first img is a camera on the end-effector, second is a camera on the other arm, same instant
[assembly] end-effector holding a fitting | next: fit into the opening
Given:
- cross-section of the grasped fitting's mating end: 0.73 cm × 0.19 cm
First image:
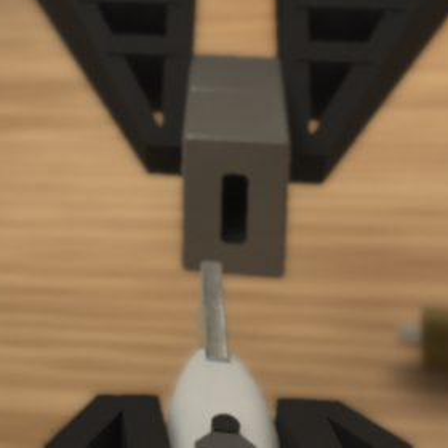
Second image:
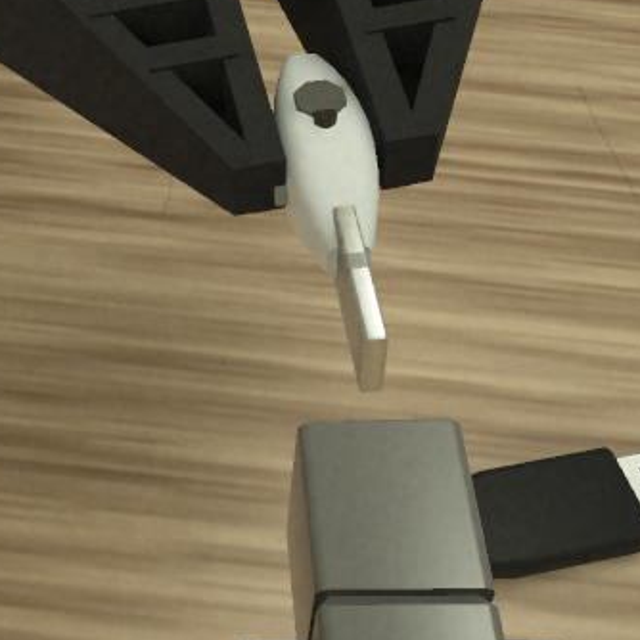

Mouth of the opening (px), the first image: (234, 209)
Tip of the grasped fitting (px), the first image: (209, 292)
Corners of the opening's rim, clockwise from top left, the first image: (221, 172), (248, 174), (246, 245), (220, 243)
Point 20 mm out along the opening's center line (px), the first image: (234, 326)
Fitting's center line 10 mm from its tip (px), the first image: (214, 364)
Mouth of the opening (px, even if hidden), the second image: (367, 476)
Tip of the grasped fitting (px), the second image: (373, 366)
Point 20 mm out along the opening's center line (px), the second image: (334, 250)
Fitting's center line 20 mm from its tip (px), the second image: (329, 180)
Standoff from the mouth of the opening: 1.09 cm
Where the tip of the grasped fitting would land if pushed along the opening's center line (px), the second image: (394, 496)
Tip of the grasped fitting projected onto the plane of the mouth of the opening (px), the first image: (211, 232)

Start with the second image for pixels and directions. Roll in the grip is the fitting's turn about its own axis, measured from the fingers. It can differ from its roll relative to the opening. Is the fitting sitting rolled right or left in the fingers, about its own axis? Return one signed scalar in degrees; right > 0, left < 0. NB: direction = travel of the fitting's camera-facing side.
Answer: 0

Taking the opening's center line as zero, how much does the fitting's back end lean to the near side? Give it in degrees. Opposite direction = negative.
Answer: -2

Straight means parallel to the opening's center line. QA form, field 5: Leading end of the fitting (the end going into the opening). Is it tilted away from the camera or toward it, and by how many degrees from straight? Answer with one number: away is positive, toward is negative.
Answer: -2°

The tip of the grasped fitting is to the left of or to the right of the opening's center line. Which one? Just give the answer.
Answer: Right

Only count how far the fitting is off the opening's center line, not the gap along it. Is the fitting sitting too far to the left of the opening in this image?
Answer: No

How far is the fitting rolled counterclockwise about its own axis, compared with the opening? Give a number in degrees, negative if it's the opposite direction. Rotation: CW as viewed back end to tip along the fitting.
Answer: -2

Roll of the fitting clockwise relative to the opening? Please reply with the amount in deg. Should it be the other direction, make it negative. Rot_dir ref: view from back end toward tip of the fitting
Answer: +2

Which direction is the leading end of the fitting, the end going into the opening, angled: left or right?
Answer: right

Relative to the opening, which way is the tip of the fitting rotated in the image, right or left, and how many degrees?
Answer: Right, 4 degrees

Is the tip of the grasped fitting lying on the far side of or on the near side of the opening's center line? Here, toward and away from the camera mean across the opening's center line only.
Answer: Far side

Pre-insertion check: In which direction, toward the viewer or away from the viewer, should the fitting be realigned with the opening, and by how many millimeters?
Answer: Toward the viewer, 3.2 mm
